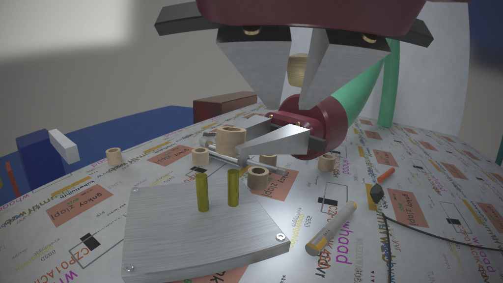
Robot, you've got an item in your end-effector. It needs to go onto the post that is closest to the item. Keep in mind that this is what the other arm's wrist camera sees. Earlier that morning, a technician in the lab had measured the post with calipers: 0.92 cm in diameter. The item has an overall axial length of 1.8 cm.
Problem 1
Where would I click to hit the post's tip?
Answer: [233, 171]
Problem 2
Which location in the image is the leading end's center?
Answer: [229, 151]
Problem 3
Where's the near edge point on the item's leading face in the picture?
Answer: [229, 156]
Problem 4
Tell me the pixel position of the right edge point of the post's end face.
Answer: [239, 171]
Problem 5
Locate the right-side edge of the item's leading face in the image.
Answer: [244, 152]
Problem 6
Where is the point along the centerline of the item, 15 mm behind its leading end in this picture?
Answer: [231, 132]
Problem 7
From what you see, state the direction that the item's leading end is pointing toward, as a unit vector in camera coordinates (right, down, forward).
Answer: [-0.09, 0.97, 0.22]
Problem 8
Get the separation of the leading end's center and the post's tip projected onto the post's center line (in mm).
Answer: 15 mm
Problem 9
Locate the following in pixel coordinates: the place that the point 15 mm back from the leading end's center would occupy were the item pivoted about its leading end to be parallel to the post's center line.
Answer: [230, 133]
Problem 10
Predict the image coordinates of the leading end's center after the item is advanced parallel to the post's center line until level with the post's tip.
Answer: [229, 168]
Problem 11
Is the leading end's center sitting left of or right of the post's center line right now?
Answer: Left
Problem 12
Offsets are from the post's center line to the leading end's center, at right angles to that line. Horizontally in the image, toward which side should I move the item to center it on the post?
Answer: The right.
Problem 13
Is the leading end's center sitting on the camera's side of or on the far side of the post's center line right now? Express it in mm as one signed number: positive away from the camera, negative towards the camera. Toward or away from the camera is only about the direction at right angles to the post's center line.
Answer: +4
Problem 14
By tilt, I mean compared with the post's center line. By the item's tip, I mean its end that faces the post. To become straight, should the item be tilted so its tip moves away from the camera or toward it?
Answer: It should be tilted so its tip moves away from the camera.
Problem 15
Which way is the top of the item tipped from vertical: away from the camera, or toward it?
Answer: away
